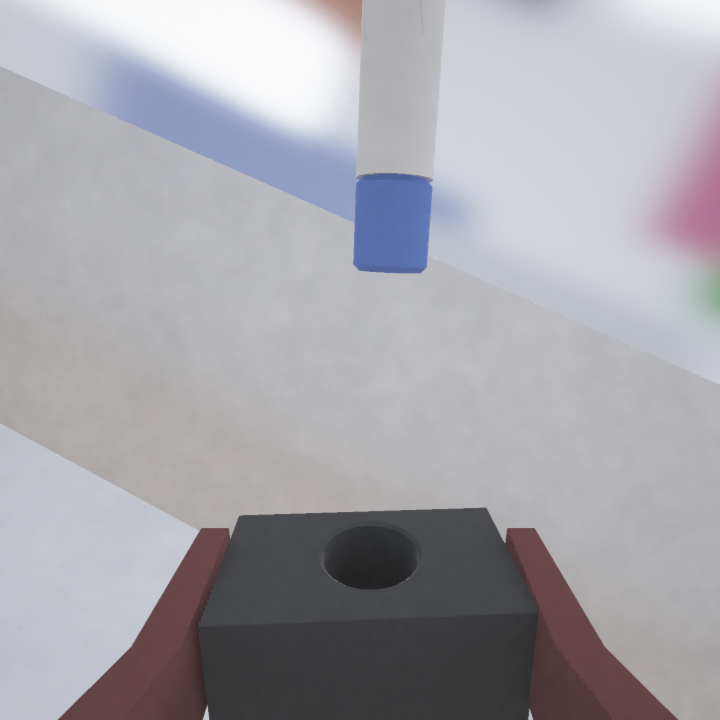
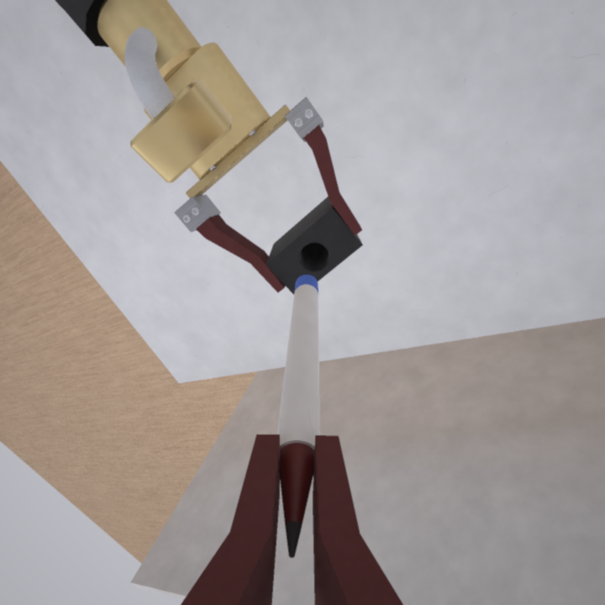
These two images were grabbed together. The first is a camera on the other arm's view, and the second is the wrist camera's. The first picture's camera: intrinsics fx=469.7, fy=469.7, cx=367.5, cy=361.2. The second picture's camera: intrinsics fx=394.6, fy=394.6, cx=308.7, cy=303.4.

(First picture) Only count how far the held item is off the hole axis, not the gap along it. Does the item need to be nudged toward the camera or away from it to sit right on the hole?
Away from it
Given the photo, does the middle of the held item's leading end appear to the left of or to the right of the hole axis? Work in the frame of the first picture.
right
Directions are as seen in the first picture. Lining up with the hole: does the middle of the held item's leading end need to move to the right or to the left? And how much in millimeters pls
left, 4 mm
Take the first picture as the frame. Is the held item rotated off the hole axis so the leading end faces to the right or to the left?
left
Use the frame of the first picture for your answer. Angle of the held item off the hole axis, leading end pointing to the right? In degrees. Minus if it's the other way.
-3
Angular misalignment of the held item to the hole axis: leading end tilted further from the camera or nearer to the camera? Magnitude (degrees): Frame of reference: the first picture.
nearer, 2°
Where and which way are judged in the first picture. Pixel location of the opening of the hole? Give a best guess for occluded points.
[370, 551]
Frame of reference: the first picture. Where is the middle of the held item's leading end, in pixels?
[389, 271]
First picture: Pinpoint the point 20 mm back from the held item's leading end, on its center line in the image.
[396, 146]
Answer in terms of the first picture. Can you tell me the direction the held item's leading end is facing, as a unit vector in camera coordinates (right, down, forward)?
[-0.04, 0.97, 0.23]
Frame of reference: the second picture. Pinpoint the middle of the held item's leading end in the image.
[306, 284]
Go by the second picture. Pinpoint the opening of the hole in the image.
[314, 257]
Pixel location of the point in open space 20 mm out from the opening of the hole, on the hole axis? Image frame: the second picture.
[314, 265]
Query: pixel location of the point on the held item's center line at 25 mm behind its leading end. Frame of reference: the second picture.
[305, 303]
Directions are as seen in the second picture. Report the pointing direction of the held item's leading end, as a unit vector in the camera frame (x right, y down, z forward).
[0.02, -0.43, 0.90]
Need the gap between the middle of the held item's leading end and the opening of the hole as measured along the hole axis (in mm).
59 mm
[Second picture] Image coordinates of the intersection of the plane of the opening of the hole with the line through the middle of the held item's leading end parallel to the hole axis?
[307, 256]
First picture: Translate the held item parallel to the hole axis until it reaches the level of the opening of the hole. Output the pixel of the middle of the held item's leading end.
[387, 562]
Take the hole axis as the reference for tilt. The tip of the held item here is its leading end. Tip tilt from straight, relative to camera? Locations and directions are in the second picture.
3° toward the camera.
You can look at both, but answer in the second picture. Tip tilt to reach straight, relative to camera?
3° away from the camera.
